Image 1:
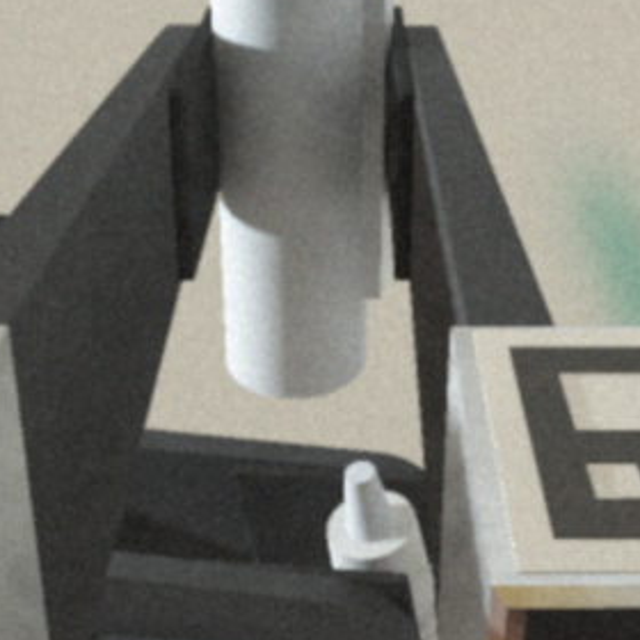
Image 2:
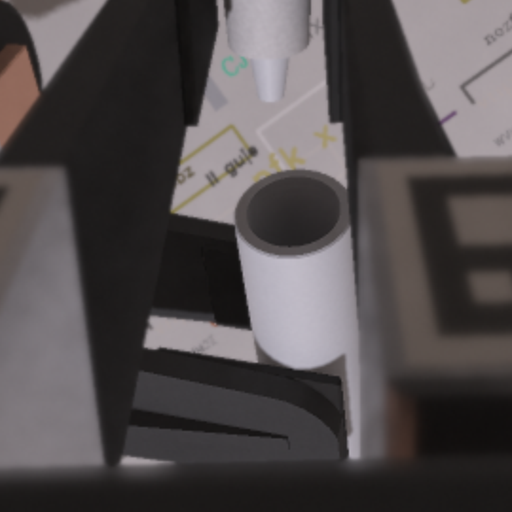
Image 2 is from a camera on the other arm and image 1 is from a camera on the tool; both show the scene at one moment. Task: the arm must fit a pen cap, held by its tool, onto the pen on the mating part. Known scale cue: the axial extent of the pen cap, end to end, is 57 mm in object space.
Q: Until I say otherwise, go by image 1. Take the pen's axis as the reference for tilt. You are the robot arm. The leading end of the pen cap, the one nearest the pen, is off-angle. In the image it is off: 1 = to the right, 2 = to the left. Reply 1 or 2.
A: 2
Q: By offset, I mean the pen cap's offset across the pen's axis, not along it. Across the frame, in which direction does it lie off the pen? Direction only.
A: left
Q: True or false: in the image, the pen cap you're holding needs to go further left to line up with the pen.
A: False
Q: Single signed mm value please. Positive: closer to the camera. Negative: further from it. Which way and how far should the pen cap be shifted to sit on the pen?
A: 5.3
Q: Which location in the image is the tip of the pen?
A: (359, 472)
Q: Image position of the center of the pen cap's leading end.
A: (297, 357)
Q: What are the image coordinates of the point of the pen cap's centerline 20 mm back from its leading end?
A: (295, 221)
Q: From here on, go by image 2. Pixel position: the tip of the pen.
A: (271, 95)
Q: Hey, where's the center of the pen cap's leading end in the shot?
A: (293, 210)
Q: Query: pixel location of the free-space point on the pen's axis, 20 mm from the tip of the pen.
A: (275, 207)
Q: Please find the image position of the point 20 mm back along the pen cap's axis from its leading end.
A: (304, 300)
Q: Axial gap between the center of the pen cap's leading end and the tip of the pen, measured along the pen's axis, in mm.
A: 16.1 mm
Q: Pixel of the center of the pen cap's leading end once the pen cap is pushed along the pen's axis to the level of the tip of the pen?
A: (290, 115)
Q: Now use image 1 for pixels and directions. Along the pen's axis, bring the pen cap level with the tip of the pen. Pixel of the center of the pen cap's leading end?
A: (321, 454)
